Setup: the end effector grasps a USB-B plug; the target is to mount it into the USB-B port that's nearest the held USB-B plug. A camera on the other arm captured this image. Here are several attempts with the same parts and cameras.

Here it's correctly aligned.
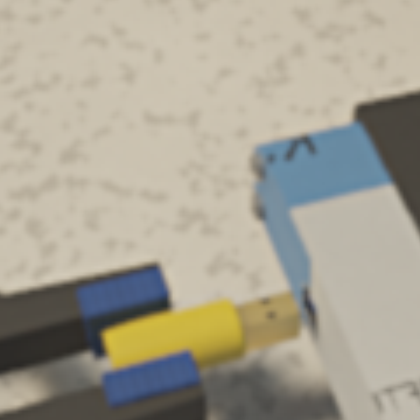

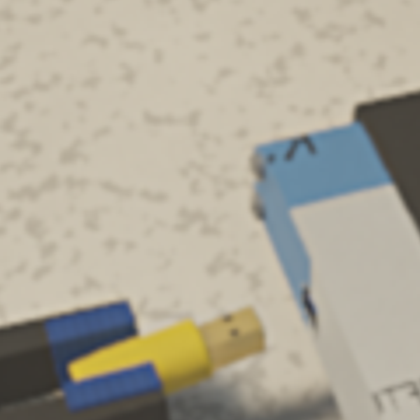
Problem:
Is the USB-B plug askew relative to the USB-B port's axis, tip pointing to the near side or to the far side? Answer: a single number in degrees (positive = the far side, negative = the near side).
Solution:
1

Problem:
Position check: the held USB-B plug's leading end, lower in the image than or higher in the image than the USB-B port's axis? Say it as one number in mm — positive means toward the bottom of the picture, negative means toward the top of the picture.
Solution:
1

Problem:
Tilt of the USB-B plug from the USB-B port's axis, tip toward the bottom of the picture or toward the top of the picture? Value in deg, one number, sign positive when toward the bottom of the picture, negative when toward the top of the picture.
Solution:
-6

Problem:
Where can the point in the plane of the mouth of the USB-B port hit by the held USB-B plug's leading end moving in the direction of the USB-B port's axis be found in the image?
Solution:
(310, 311)

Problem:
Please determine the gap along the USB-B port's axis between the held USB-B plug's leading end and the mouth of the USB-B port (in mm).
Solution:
11

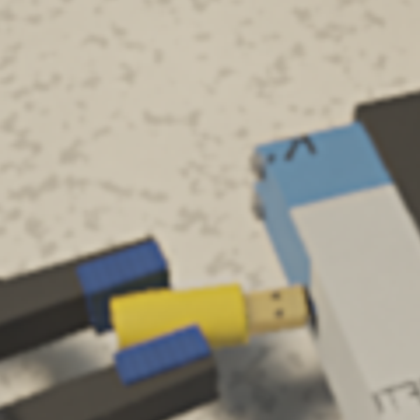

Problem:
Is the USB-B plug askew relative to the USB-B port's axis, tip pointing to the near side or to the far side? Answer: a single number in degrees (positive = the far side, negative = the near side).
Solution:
-4

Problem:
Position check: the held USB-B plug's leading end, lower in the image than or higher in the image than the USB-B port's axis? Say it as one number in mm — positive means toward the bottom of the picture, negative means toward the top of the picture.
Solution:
-1

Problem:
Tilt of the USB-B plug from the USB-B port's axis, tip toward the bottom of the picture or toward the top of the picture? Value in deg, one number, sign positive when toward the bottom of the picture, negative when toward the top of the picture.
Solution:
8

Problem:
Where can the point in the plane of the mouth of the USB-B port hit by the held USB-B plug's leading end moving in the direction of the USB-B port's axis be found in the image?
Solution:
(308, 304)

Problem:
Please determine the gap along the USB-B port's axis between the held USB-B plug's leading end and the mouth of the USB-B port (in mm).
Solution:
1

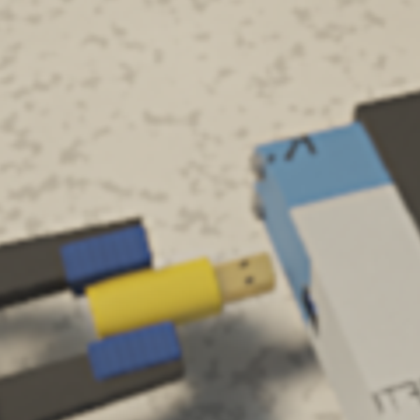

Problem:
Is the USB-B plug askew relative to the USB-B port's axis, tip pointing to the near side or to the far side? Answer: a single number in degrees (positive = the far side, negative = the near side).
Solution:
0

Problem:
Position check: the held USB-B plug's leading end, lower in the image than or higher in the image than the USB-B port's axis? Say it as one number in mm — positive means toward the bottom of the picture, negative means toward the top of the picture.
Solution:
-9

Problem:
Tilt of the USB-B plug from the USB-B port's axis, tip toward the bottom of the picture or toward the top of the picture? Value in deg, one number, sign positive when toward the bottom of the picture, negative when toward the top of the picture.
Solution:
0

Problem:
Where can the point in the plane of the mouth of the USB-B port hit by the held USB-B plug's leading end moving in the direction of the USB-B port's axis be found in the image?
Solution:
(289, 264)

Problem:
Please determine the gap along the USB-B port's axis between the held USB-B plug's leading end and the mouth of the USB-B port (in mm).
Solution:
4

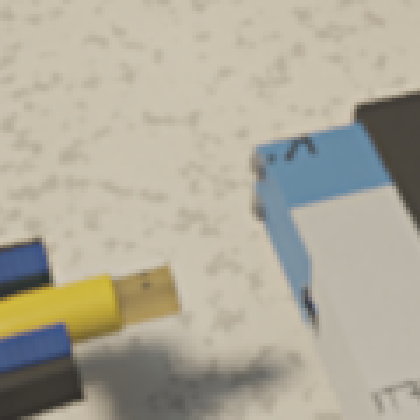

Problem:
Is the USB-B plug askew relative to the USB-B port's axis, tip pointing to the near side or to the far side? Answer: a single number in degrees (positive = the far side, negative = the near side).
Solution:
-2

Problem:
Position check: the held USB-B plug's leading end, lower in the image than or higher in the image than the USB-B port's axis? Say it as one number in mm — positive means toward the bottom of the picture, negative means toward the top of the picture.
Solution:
-11

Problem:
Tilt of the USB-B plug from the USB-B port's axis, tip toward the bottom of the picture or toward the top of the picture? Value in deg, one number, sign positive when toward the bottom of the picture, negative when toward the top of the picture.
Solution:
0

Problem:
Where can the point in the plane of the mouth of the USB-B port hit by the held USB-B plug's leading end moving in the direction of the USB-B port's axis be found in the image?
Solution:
(290, 256)

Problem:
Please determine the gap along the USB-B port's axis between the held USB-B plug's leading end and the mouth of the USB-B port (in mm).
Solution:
24

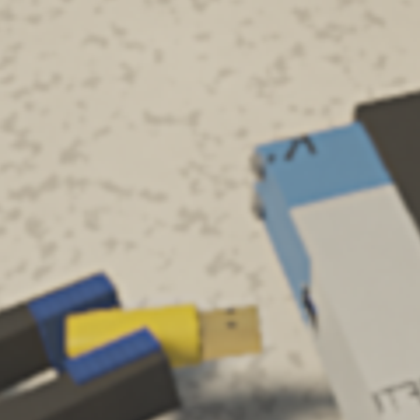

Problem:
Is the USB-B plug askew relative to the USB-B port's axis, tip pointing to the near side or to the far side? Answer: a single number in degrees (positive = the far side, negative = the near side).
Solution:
-7

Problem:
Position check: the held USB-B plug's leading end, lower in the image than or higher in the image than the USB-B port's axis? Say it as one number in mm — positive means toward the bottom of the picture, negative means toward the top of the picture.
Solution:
1

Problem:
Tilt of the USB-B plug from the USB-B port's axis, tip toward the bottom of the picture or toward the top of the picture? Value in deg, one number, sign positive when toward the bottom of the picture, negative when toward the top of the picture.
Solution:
9

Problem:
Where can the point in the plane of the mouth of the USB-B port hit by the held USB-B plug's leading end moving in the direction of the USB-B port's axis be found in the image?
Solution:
(310, 313)

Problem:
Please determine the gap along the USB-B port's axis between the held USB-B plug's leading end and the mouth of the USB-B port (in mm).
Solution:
10

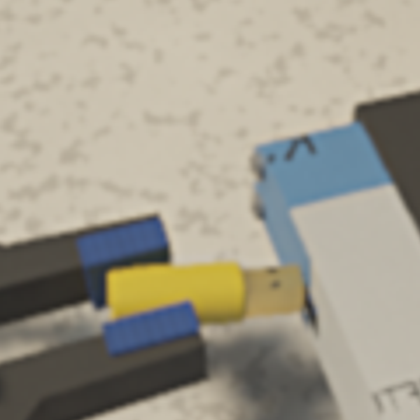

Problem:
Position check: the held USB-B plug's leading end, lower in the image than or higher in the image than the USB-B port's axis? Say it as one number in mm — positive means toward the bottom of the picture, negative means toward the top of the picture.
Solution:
-5

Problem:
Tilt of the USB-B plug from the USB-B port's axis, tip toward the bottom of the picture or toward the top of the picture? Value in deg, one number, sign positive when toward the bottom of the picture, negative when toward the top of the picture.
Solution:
10

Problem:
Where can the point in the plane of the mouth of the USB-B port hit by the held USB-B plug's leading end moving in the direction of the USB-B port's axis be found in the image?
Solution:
(304, 285)

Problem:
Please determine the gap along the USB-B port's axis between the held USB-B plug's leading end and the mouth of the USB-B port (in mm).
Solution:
1

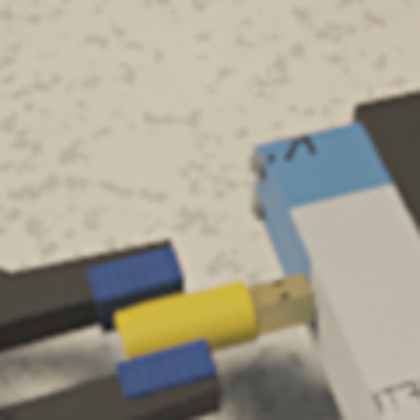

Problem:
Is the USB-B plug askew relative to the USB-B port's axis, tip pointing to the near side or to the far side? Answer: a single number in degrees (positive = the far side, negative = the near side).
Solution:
-1

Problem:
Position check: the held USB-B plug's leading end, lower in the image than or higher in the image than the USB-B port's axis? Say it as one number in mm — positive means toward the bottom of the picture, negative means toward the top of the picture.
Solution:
-2

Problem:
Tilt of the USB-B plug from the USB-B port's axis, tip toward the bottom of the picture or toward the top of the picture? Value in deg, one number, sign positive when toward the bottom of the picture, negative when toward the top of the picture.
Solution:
1

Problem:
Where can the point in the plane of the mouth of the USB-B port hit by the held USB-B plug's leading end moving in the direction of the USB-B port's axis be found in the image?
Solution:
(311, 294)

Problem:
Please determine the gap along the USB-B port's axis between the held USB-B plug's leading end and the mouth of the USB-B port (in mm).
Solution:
0
